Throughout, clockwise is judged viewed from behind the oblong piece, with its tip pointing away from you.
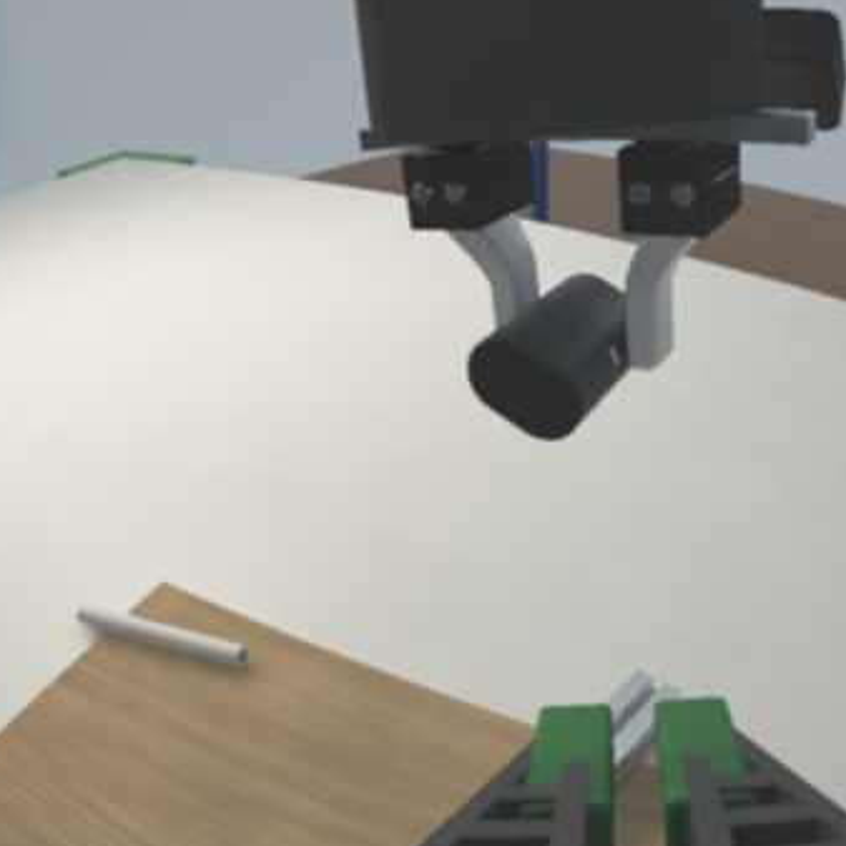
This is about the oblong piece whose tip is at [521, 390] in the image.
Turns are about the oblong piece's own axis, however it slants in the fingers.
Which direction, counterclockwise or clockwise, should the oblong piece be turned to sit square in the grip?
Clockwise
